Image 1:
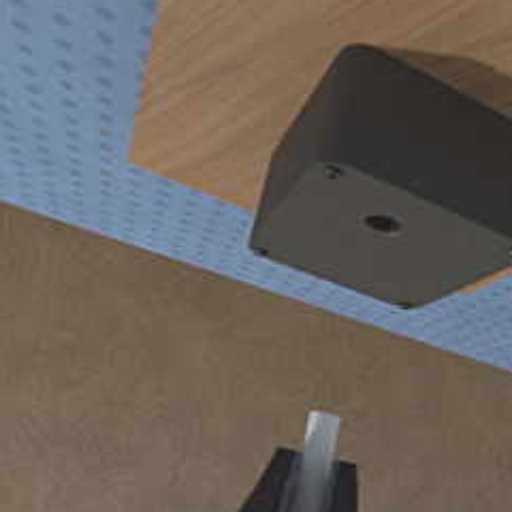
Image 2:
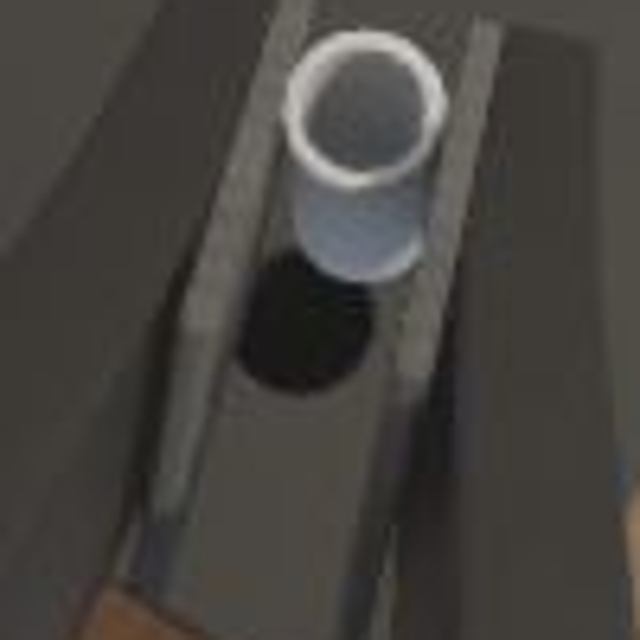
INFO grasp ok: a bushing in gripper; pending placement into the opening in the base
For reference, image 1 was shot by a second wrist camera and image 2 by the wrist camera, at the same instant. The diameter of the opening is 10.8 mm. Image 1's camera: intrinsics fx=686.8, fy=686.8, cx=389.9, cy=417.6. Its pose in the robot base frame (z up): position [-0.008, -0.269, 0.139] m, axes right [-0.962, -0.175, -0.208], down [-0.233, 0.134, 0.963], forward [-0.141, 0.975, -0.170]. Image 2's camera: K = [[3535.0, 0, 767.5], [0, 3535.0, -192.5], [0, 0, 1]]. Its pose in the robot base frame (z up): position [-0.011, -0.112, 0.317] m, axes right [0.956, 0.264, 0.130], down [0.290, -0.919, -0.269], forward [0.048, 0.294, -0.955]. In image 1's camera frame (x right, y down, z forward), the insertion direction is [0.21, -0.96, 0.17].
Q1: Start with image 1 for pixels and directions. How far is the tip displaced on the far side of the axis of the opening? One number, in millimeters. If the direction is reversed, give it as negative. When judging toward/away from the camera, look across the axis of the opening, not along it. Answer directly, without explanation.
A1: -1
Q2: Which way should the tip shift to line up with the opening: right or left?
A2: right
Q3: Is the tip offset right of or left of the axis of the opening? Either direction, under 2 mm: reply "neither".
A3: left
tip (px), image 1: [325, 415]
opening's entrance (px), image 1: [383, 224]
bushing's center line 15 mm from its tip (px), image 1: [314, 468]
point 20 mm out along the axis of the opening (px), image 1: [368, 288]
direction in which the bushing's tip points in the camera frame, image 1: [0.19, -0.97, 0.16]
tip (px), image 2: [364, 211]
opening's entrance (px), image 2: [299, 320]
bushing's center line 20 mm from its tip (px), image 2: [363, 148]
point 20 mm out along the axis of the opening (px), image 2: [300, 282]
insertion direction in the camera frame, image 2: [-0.13, 0.27, 0.95]
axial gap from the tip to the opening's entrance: 59 mm
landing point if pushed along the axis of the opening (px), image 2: [347, 338]
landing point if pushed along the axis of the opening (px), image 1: [370, 220]
